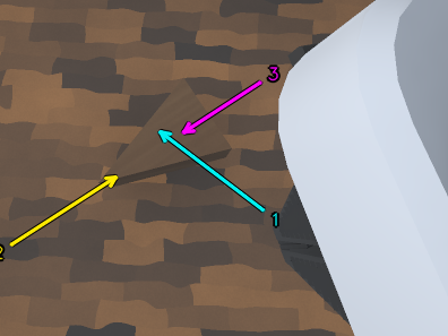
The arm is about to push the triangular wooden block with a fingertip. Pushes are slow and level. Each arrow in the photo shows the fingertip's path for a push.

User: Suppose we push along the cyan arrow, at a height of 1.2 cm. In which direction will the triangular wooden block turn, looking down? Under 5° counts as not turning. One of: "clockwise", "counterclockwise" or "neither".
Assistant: counterclockwise
